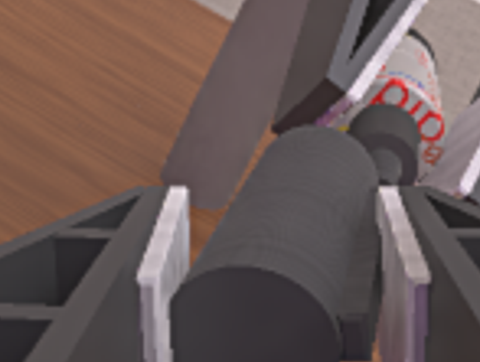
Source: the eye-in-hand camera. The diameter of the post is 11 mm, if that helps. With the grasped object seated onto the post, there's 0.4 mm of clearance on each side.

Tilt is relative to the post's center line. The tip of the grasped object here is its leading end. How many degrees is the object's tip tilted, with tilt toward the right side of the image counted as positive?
3°
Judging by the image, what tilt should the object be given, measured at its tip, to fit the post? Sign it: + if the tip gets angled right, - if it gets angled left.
-3°
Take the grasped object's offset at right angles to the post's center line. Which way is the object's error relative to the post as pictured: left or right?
Left
